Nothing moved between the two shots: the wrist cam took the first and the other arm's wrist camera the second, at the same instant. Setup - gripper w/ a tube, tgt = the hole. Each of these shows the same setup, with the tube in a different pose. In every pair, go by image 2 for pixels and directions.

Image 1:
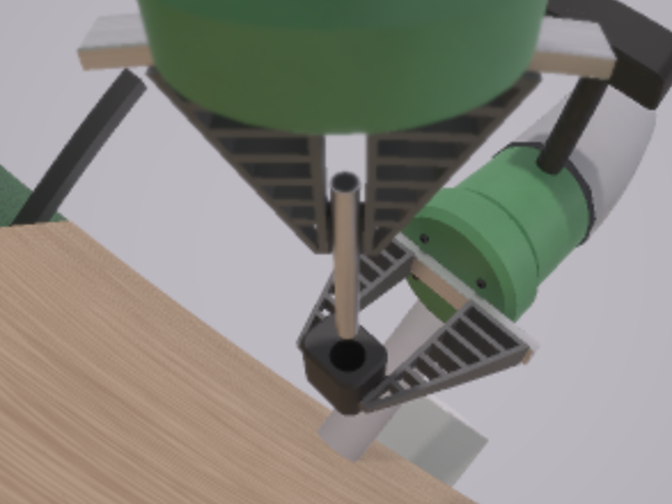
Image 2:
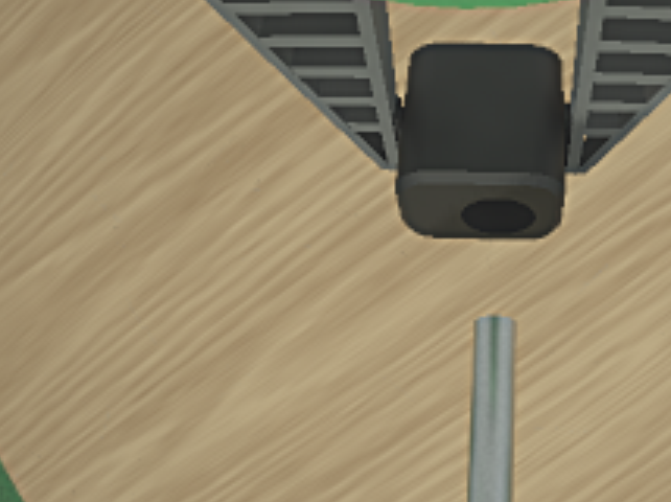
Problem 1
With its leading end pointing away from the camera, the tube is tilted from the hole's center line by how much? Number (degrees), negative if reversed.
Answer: 0
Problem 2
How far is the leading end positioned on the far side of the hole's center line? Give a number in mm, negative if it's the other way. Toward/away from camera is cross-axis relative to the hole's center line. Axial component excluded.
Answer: 0.0
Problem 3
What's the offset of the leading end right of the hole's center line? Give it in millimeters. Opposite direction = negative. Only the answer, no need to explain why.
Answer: 0.0
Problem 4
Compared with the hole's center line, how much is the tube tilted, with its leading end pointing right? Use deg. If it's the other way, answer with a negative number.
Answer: 0

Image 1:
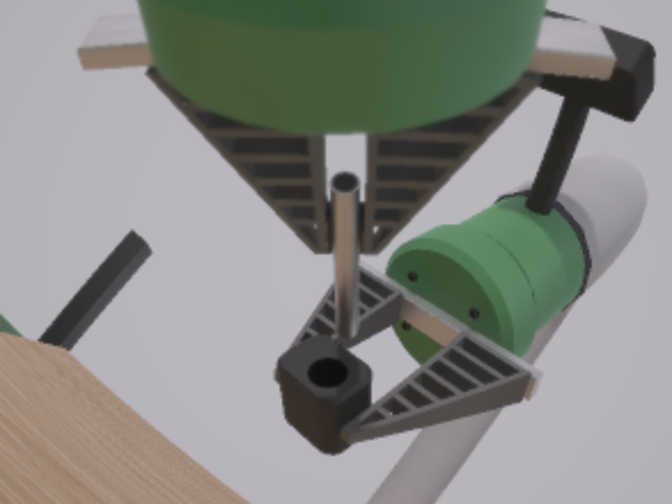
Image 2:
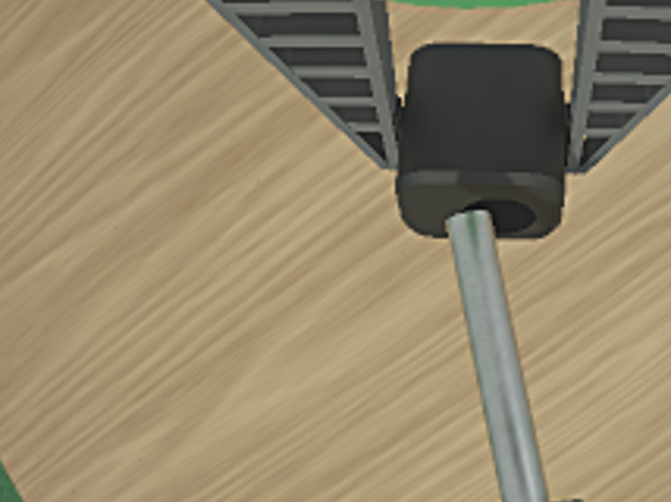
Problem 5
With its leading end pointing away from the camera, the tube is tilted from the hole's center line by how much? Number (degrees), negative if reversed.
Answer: -12
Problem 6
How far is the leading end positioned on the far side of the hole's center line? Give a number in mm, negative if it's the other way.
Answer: -14.2
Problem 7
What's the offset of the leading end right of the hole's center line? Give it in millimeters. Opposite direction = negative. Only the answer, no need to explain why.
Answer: -5.5
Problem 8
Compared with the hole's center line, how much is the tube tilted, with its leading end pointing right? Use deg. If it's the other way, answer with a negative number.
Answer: -13

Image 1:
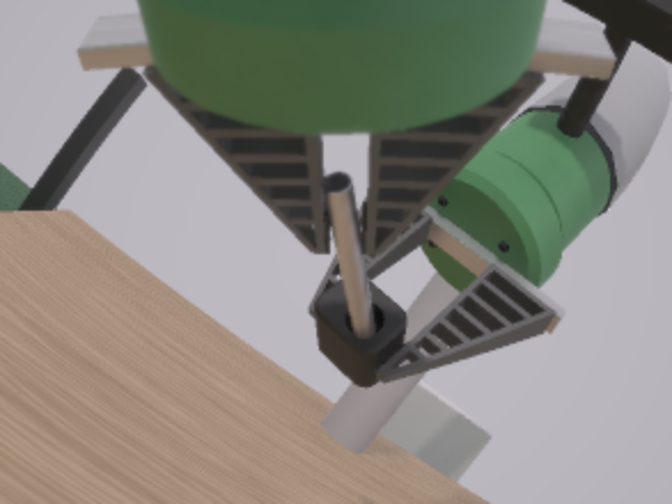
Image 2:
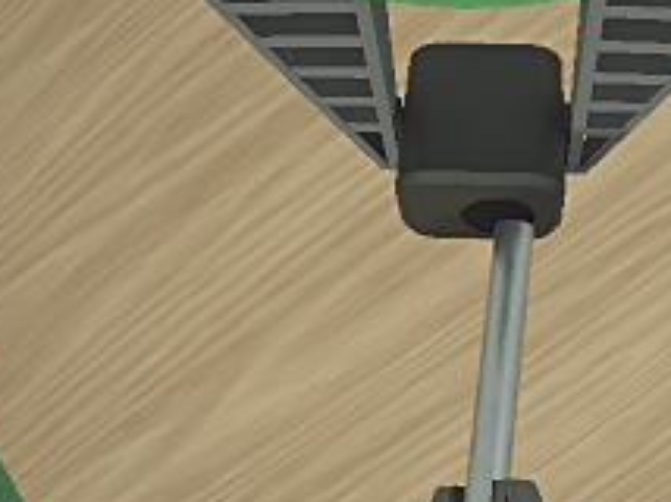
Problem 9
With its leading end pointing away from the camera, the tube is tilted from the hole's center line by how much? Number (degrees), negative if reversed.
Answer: -4
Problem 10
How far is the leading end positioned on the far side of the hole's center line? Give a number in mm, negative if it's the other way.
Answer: 3.5
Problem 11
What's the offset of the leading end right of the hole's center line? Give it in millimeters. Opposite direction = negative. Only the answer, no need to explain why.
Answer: 3.2
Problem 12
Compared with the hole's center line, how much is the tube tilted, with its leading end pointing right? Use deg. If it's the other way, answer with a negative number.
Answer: 4
